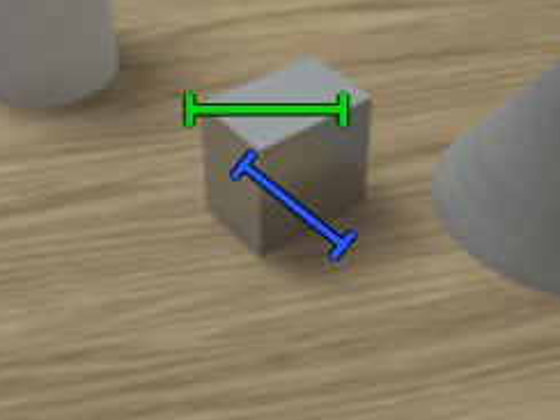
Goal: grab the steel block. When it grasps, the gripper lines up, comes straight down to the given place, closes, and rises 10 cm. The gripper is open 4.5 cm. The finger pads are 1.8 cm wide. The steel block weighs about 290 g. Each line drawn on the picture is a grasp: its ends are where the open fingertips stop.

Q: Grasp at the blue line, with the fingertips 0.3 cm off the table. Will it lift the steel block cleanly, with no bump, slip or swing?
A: Yes
